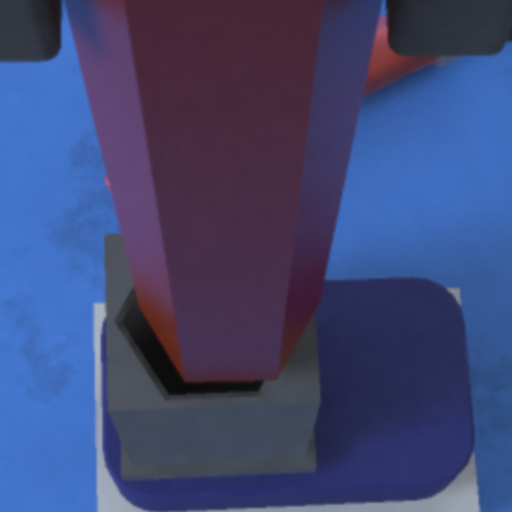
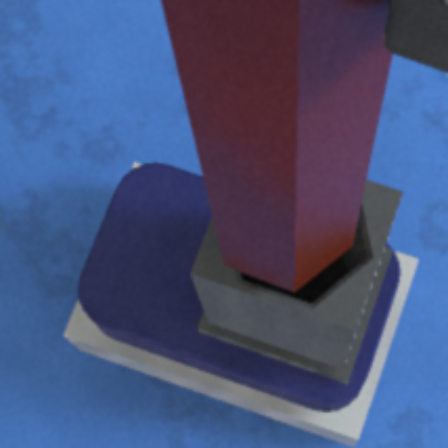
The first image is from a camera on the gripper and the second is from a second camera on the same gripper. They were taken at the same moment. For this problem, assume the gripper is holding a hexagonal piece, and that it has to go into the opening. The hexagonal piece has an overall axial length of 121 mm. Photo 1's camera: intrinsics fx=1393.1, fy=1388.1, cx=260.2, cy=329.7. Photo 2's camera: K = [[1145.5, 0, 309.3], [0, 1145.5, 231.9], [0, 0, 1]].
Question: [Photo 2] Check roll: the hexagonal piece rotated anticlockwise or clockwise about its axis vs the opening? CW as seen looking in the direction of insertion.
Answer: clockwise

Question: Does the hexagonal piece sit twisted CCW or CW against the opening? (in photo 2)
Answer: It sits twisted 2° CW.

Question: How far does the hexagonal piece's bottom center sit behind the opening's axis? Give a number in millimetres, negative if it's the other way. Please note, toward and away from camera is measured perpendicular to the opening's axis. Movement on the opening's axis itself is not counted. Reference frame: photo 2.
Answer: +1
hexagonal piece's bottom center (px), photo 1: [229, 305]
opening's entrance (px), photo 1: [210, 316]
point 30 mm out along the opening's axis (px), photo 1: [206, 258]
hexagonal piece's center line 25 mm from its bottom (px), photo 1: [228, 255]
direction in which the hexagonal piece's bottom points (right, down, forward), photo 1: [-0.02, 0.26, 0.97]
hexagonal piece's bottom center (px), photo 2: [282, 219]
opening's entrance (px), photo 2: [297, 232]
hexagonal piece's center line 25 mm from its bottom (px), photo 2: [281, 179]
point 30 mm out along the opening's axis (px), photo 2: [299, 185]
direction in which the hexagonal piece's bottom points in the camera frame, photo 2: [-0.02, 0.26, 0.97]
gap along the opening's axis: 6 mm
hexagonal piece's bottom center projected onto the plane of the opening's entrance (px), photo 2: [282, 227]
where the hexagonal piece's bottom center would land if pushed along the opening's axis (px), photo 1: [229, 314]
